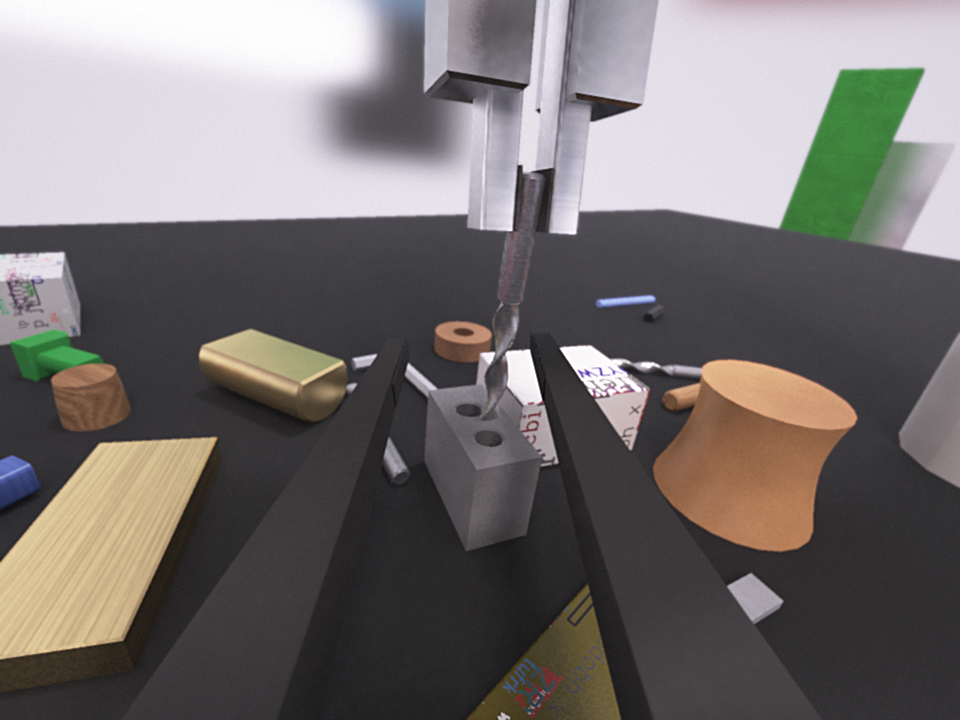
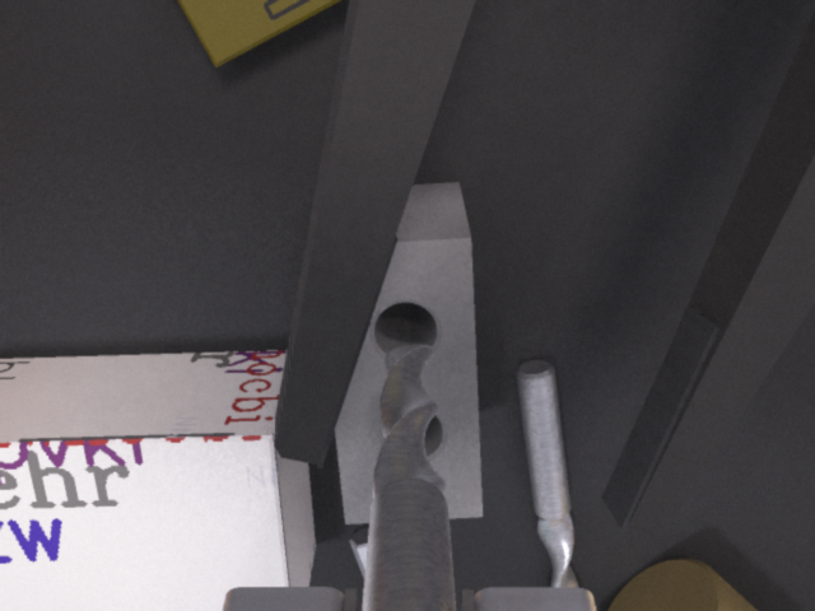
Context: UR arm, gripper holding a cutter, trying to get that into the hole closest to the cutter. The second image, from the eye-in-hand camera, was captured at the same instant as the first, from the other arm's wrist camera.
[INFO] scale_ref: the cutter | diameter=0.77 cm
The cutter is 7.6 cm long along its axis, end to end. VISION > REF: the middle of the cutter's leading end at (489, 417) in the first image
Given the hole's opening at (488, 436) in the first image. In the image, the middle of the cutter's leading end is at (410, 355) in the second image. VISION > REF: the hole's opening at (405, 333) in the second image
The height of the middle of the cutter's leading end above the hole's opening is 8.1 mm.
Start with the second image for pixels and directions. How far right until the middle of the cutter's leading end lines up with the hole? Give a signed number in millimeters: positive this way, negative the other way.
-0.7

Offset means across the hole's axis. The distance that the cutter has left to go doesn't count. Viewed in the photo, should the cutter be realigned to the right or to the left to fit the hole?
Left

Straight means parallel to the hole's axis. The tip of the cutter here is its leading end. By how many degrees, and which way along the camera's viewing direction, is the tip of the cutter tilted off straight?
4° away from the camera

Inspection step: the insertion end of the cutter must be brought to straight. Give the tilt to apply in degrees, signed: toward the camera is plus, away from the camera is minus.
4°
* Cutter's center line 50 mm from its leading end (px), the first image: (513, 274)
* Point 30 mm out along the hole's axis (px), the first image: (499, 358)
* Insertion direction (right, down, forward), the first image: [-0.11, 0.90, 0.43]
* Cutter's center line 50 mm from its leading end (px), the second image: (409, 554)
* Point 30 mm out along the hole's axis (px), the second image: (403, 431)
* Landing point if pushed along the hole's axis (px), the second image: (410, 333)
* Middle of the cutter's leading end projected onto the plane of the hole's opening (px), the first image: (486, 436)
